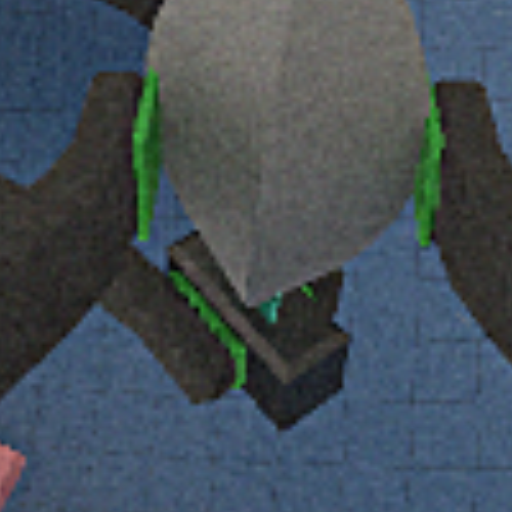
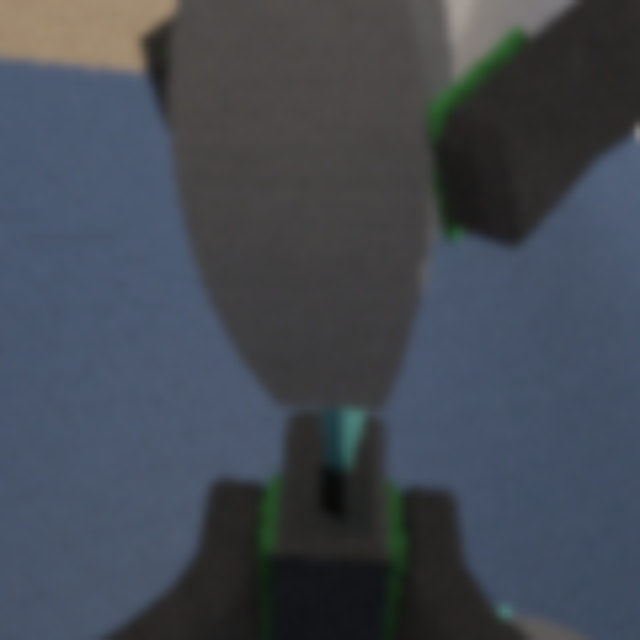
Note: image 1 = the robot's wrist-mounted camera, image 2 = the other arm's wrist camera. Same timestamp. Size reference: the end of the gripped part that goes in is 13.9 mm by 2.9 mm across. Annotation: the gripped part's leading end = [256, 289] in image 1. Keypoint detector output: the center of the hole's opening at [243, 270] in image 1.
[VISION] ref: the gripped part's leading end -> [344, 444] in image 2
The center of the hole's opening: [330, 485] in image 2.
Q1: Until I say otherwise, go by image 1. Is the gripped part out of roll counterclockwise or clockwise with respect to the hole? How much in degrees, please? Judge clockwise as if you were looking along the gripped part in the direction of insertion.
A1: 9 deg clockwise
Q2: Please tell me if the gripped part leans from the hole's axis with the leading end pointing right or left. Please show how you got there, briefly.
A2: Leading end at [256, 289]
50 mm back along its center line: [288, 78]
If it were straight, that would be at [260, 97]
The difference has a component of 28.4 px right
At about 7.94 px/mm, that's 28.4 / 7.94 = 3.6 mm
Its back end leans asin(3.6 / 50) = 4° that way, so its leading end points left
Answer: Left
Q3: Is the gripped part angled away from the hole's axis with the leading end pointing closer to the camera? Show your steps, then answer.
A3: Leading end at [256, 289]
50 mm back along its center line: [288, 78]
If it were straight, that would be at [260, 97]
The difference has a component of 19.3 px farther from the camera
At about 6.21 px/mm, that's 19.3 / 6.21 = 3.1 mm
Its back end leans asin(3.1 / 50) = 4° that way, so its leading end points closer to the camera
Answer: Yes
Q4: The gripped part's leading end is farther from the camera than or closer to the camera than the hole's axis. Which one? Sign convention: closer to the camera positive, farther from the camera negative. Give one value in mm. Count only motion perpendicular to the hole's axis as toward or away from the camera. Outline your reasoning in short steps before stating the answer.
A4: Image 1: leading end at [256, 289], hole at [243, 270]
Image 2: leading end at [344, 444], hole at [330, 485]
Let g be the gap along the axis, d the offset away from image 1's camera, and s the offset to the right in image 1
s ≈ 2.2 mm
In image 1 it looks -3.0 mm out along the axis: 0.5 g + 0.87 d - 0.01 s = -3.0
In image 2 it looks 5.1 mm out along the axis: 0.84 g - 0.43 d + 0.33 s = 5.1
Solving: g = 2.7 mm, d = -5.0 mm
Answer: +5.0
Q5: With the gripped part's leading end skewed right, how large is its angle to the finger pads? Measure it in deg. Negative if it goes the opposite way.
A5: -4
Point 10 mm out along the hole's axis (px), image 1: [243, 239]
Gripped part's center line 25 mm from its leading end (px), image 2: [332, 254]
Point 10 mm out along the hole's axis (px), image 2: [334, 412]
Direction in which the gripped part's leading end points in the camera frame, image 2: [0.08, 0.93, 0.35]
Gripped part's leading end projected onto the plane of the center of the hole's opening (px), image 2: [343, 463]
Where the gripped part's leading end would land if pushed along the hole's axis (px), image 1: [256, 297]
